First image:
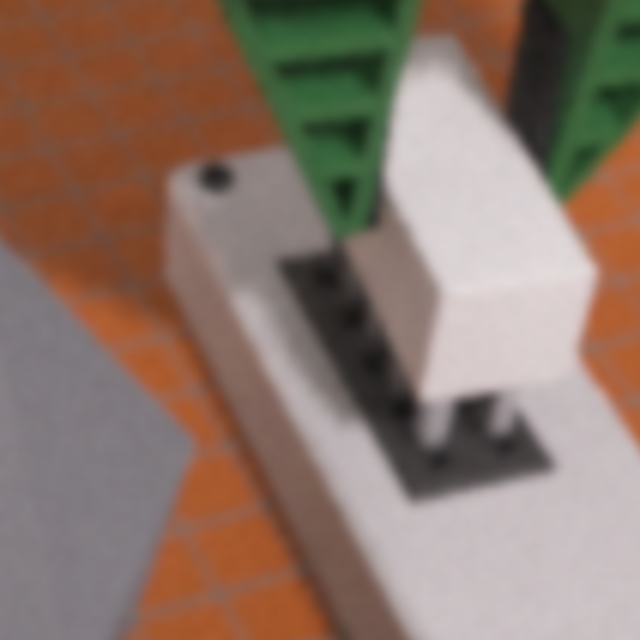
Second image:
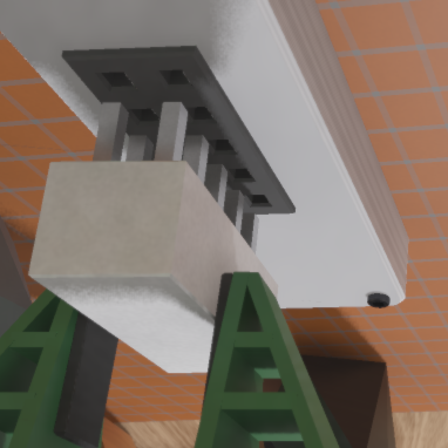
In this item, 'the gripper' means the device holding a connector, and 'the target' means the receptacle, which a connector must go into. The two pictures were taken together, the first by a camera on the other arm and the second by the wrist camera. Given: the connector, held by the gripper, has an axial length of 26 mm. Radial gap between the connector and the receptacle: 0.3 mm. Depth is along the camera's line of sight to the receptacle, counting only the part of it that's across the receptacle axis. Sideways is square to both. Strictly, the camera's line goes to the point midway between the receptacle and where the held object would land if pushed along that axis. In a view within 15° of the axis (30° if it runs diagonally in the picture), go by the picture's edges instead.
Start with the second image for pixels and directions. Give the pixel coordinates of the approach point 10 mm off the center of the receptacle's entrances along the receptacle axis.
(185, 205)

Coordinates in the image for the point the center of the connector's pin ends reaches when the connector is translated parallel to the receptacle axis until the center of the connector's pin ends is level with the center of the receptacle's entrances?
(194, 147)

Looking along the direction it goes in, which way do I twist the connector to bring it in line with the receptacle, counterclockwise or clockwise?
Twist it 3.2° counterclockwise.

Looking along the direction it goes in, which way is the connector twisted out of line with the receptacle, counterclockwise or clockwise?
It's twisted 3.2° clockwise out of line.

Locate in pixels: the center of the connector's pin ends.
(190, 168)

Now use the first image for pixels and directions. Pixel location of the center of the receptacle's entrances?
(410, 355)

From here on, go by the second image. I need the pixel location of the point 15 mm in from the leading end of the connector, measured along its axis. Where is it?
(178, 258)

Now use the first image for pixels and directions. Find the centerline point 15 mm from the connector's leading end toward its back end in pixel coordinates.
(433, 232)

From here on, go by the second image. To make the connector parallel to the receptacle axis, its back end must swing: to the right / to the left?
left

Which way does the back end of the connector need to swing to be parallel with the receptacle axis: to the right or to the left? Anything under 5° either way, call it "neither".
neither

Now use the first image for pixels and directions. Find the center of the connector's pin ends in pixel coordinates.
(413, 329)

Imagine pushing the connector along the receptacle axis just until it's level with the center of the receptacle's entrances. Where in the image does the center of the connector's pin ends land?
(409, 354)

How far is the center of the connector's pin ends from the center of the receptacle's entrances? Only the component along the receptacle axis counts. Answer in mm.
3.8 mm

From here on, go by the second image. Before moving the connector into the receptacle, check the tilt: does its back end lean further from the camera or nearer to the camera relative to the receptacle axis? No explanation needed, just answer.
further

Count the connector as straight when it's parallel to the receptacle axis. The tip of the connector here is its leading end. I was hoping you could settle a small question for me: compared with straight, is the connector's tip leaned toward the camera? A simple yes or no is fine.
Yes

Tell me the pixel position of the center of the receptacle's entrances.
(195, 148)
